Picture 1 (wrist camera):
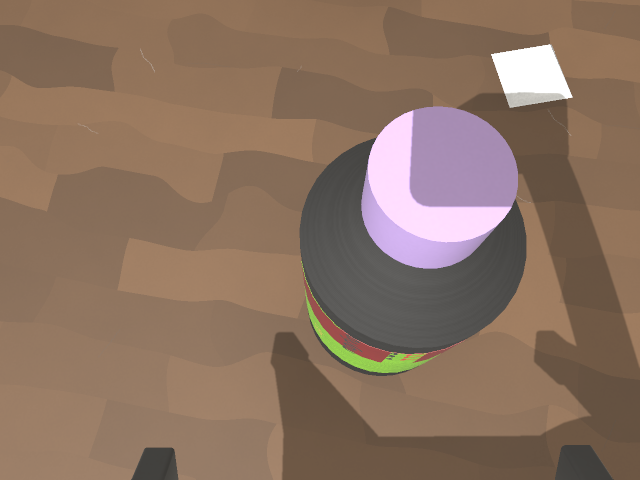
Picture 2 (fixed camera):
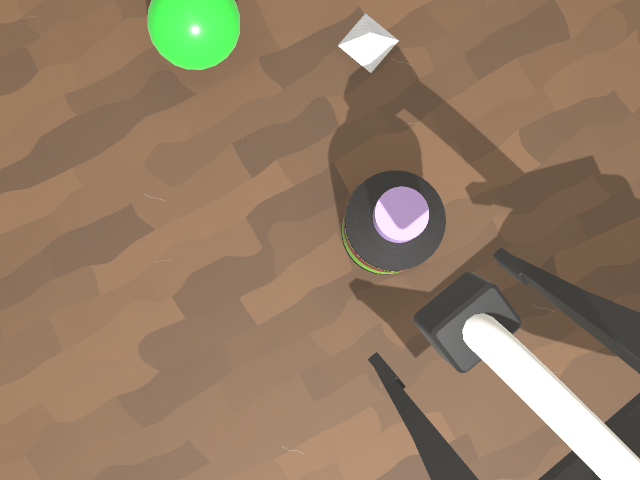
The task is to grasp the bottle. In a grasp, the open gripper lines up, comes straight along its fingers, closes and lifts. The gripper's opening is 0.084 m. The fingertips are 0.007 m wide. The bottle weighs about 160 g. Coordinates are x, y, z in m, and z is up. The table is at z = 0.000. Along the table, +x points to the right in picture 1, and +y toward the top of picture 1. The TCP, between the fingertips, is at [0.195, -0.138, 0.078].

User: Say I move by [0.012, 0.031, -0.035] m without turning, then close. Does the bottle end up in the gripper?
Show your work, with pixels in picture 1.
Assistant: Open fingertips: [254, 345] and [532, 343]
Their height above the table: 0.043 m
Way in: clear.
The fingers overlap it by 0.014 m from their tips.
They only catch its edge, so the first finger pushes it aside.
Answer: No
